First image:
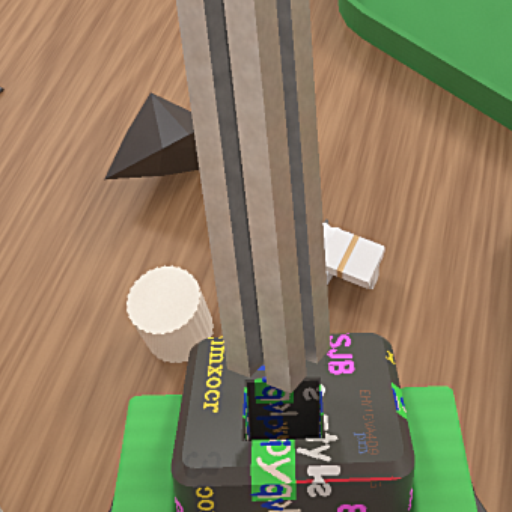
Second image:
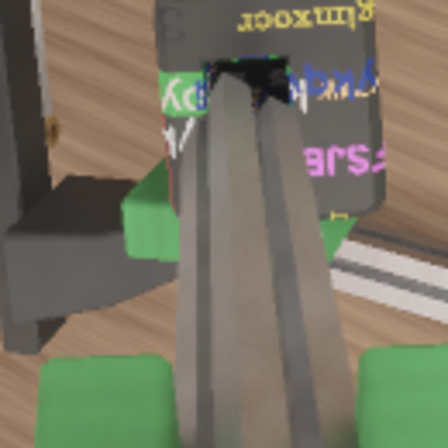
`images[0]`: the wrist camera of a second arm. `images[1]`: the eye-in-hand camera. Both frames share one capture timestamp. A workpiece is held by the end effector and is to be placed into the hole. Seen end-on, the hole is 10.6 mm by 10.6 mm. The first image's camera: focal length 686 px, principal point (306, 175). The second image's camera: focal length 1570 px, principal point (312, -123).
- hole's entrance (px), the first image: (283, 407)
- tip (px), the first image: (279, 358)
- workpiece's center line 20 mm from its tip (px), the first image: (266, 225)
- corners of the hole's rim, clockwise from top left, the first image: (247, 380), (318, 378), (322, 436), (243, 439)
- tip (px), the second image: (239, 126)
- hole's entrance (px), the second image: (248, 100)
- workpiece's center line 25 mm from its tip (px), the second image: (245, 198)
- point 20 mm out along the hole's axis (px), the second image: (239, 160)
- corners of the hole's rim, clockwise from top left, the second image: (202, 62), (286, 56), (293, 136), (209, 142)
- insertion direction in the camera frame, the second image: [0.01, -0.20, 0.98]
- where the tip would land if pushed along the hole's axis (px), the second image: (243, 98)
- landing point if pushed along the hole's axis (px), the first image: (281, 410)
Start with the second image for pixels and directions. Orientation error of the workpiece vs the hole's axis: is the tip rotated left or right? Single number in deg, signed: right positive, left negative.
-4
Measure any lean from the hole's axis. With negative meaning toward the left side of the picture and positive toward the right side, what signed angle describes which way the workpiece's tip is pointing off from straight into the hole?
-4°
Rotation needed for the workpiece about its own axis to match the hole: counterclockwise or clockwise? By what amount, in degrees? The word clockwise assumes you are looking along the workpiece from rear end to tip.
counterclockwise, 33 deg
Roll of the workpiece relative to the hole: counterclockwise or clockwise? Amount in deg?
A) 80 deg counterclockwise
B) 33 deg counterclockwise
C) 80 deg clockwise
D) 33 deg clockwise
D
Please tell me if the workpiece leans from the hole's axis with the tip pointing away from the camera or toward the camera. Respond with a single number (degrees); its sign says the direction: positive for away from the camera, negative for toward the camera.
+4
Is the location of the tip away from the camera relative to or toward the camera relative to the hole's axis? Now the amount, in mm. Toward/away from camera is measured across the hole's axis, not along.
toward, 0.1 mm
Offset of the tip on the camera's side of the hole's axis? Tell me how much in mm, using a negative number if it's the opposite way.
+0.1
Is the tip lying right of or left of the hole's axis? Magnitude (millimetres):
left, 0.6 mm
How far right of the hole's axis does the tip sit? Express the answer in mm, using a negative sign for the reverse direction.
-0.6
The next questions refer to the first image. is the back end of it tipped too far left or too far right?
left
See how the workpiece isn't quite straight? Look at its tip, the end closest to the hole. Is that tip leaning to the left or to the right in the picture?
Right
